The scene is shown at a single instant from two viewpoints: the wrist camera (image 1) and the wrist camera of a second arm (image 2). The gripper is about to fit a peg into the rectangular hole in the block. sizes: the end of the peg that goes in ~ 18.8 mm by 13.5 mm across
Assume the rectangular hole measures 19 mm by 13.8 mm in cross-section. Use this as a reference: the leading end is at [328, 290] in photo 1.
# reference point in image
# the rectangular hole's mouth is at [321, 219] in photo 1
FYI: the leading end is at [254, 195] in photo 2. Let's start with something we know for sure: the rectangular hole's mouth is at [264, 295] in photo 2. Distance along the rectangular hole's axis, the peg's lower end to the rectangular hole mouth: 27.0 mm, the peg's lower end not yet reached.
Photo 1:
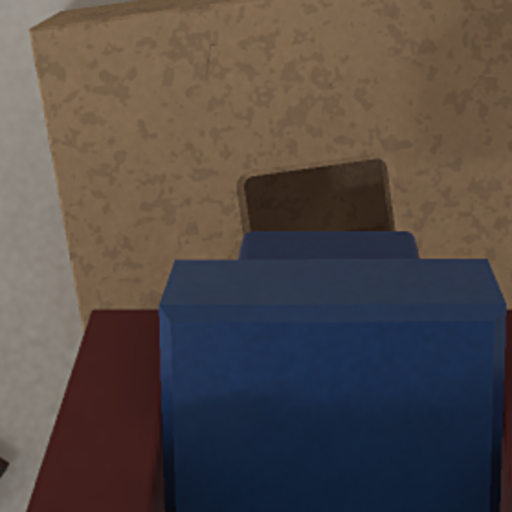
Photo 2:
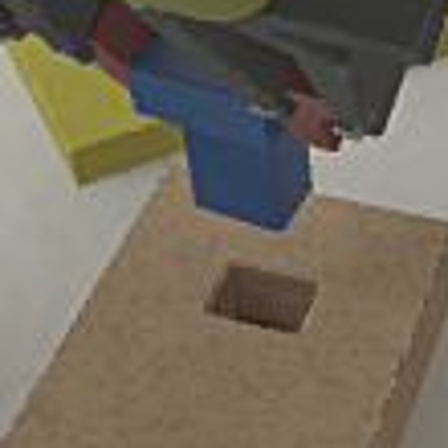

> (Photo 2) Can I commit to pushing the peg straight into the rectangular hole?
No. Turn the peg 7.7° counterclockwise, as seen from its rear end. Then guide it straight in.

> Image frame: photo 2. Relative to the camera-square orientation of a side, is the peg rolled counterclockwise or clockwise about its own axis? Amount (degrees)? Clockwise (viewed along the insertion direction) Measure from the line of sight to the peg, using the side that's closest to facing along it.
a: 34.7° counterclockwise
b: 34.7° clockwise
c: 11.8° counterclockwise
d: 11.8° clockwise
b
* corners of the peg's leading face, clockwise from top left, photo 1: [241, 231], [415, 230], [414, 348], [243, 349]
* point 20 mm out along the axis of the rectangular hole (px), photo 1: [326, 269]
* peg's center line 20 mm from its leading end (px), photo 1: [330, 370]
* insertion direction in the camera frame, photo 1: [-0.04, -0.16, 0.99]
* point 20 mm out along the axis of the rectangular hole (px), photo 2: [256, 222]
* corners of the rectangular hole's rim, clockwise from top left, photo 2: [232, 260], [321, 280], [297, 332], [205, 310]
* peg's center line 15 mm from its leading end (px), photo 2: [245, 134]
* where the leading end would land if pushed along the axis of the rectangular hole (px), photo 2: [264, 295]
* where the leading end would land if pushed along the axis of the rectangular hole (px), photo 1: [321, 219]

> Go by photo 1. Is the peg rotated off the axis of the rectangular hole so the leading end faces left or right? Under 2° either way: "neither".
neither
